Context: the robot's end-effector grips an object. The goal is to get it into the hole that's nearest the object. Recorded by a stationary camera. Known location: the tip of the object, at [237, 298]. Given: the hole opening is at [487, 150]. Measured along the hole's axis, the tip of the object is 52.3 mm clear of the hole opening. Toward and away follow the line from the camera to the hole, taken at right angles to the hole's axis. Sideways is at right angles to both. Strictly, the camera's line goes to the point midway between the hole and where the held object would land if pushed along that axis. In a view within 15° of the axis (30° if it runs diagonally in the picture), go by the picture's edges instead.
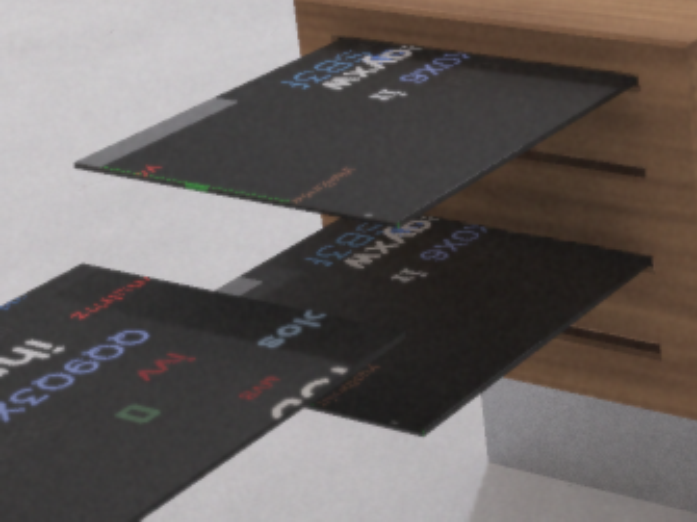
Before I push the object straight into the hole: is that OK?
Yes. It's lined up and straight, so slide it straight in.
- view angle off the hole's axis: 43.4°
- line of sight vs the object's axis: 51.0°
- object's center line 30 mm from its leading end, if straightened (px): [49, 408]
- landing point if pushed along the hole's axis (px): [487, 150]
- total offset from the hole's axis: 0.00 cm
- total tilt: 0.2°
